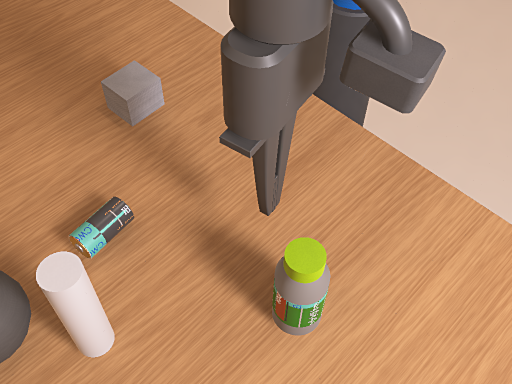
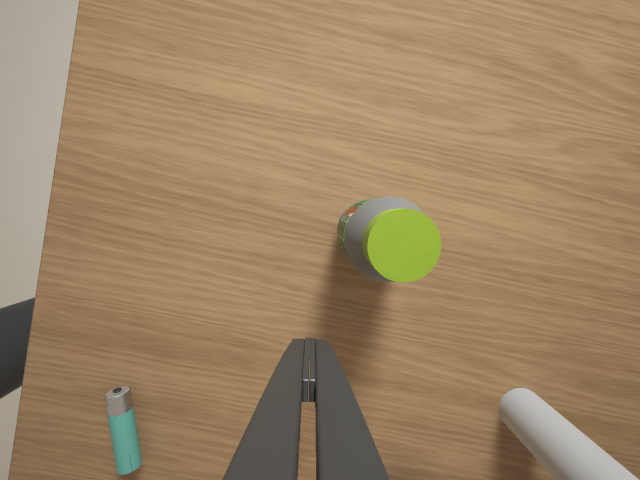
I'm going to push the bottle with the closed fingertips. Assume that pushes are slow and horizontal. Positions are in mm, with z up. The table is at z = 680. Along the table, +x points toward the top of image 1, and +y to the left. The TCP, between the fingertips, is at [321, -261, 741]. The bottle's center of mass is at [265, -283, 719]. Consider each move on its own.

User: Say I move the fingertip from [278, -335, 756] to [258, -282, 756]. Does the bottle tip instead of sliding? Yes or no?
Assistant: Yes

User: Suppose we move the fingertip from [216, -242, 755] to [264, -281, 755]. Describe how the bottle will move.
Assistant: It starts to tip over.

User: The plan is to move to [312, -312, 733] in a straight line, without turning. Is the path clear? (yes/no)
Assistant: yes
